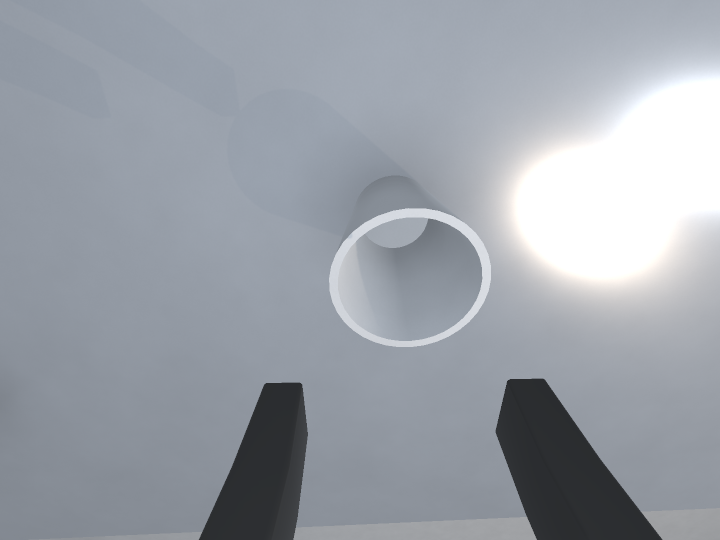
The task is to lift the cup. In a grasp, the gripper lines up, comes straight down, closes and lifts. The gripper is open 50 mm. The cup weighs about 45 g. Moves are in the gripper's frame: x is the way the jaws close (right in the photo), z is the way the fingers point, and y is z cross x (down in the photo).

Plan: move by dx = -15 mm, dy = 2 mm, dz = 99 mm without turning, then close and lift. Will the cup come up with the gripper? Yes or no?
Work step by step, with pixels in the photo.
Open fingertips: [298, 247] and [402, 246]
Their height above the table: 43 mm
Way in: clear.
The fingers overlap it by 34 mm from their tips.
Width at the pads: 7 mm
Once gripped, the pads press on it about 10° from head-on.
Weight: about 45 g
Center of mass: [399, 242], 28 mm horizontally from the middle of where it's gripped
The pads can hold that.
Answer: Yes

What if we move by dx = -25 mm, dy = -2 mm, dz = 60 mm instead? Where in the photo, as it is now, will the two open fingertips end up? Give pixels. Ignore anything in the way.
[256, 282] and [386, 280]

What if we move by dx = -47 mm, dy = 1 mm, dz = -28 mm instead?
[51, 532] and [307, 528]

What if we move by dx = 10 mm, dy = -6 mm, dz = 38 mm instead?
[347, 304] and [497, 301]

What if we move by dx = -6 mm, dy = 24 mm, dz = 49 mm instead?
[307, 353] and [434, 351]

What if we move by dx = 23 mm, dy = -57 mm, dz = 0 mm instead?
[403, 193] and [673, 189]

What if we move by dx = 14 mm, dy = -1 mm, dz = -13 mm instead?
[358, 453] and [579, 449]

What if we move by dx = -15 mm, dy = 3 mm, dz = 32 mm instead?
[271, 340] and [422, 337]

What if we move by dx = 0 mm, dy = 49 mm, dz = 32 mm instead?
[324, 432] and [453, 430]
